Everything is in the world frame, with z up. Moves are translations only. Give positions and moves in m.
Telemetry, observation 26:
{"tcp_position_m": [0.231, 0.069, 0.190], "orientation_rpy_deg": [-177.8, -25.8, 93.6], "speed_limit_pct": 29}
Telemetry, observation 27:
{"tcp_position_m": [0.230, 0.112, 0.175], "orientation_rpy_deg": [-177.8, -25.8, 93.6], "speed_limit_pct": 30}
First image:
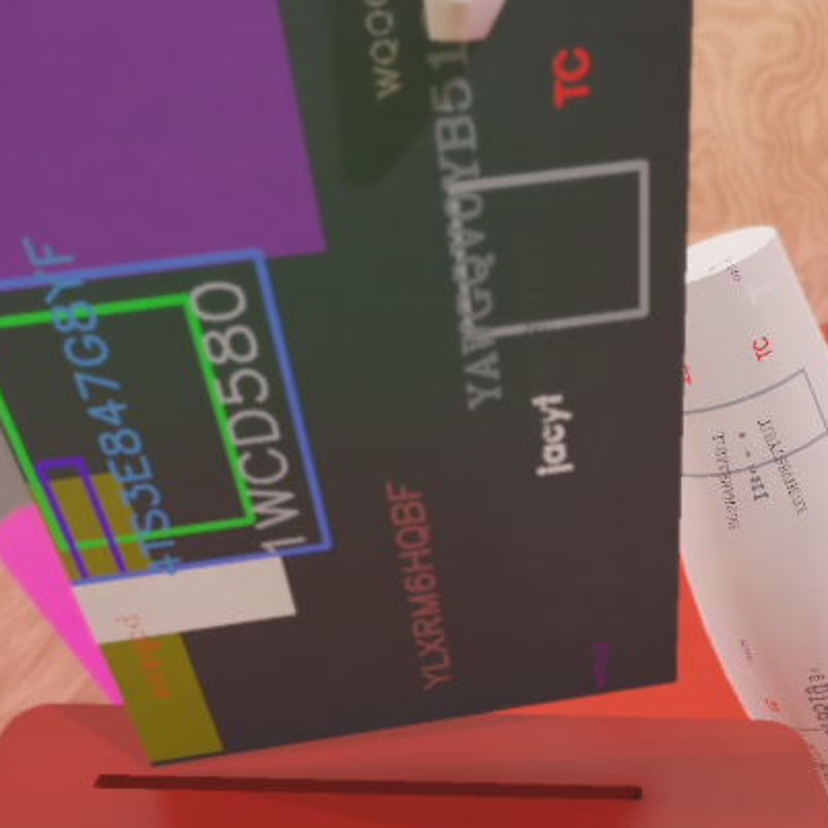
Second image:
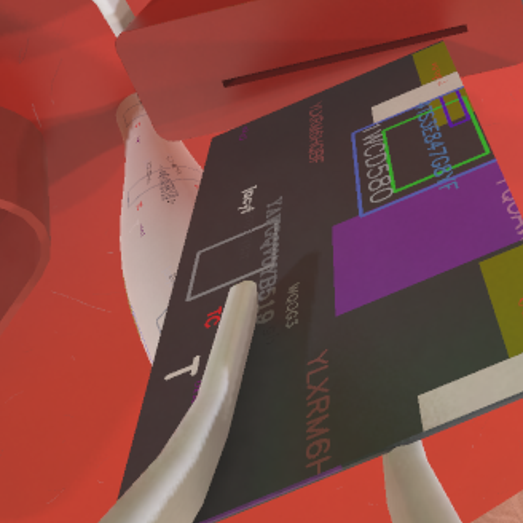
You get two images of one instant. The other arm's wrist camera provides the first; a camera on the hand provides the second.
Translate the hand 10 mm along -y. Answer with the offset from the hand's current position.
[0.000, -0.010, 0.000]
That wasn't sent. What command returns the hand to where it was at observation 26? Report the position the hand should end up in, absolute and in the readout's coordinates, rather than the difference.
[0.231, 0.069, 0.190]
